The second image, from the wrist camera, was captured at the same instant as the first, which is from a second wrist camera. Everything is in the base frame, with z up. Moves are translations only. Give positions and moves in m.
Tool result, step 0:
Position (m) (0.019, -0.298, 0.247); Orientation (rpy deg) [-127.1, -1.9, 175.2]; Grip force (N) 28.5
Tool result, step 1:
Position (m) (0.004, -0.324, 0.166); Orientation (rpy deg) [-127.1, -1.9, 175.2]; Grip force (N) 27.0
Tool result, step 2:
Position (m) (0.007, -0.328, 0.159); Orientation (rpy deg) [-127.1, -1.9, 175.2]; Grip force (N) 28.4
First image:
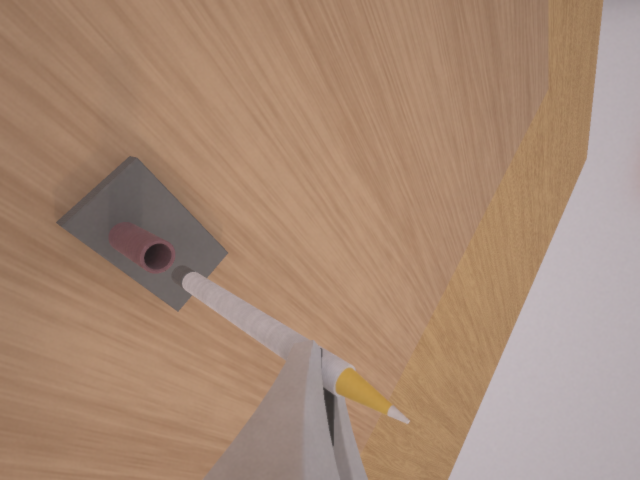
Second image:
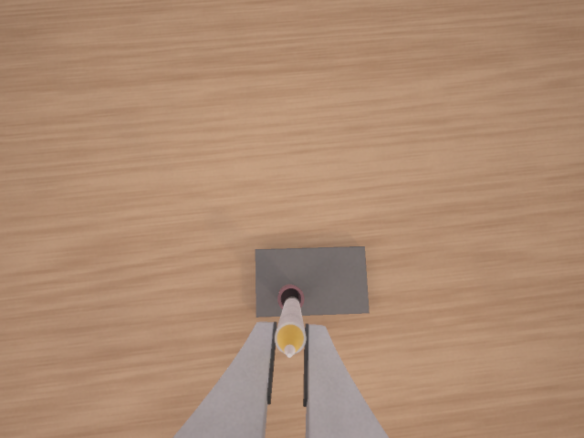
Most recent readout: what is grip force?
28.4 N
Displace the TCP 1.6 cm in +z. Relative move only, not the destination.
(0.000, 0.000, 0.016)
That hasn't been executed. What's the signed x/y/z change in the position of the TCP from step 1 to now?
(0.003, -0.004, -0.007)
